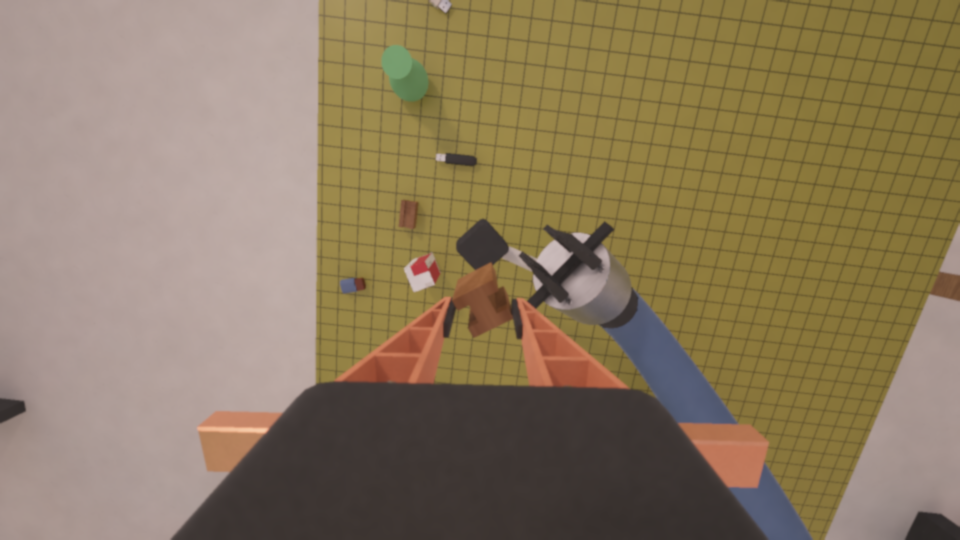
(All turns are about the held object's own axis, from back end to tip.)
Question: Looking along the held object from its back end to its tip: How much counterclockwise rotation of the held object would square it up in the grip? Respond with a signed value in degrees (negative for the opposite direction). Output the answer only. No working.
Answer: -28
